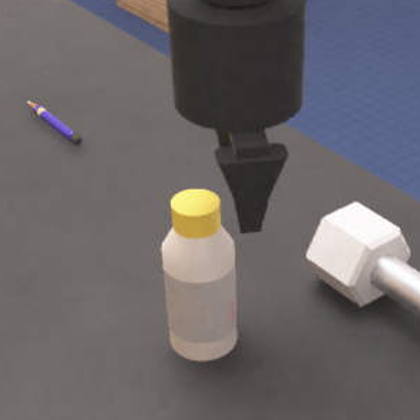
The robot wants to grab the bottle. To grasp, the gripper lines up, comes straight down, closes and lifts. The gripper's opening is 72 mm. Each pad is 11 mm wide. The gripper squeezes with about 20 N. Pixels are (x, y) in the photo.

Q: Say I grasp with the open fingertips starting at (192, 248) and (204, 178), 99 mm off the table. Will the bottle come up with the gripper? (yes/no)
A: yes
